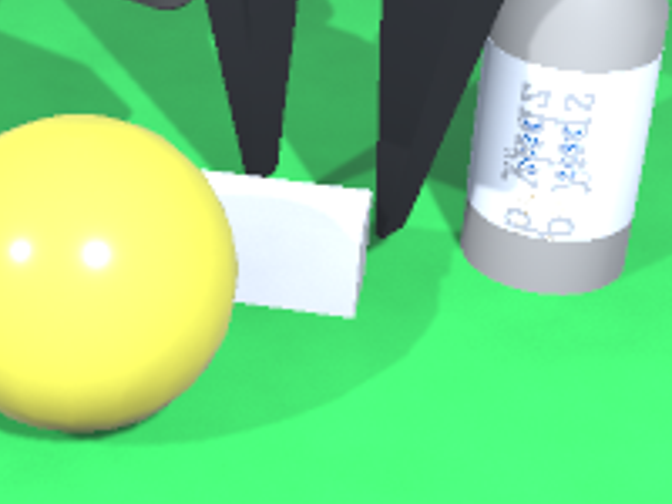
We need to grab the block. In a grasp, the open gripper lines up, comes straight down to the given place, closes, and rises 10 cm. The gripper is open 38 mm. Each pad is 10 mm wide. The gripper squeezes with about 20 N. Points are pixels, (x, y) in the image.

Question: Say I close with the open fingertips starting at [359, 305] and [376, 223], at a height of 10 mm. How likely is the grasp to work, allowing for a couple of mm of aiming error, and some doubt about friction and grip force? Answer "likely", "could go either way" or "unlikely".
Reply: likely
